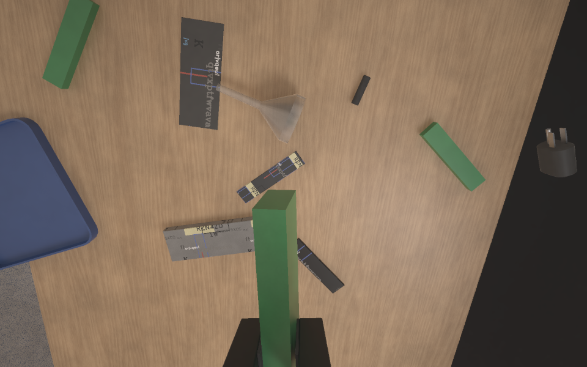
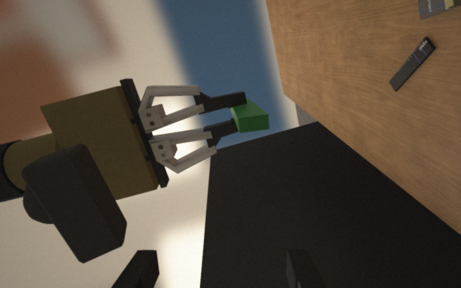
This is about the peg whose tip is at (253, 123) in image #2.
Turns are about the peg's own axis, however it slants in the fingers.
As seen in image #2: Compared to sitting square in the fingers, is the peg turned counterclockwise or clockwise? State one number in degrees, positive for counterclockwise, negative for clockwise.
-7

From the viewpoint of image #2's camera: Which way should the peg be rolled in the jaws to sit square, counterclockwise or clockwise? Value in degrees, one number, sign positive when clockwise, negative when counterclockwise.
-7

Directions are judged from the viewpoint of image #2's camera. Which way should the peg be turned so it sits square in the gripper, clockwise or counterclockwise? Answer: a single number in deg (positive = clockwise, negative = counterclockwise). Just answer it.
-7
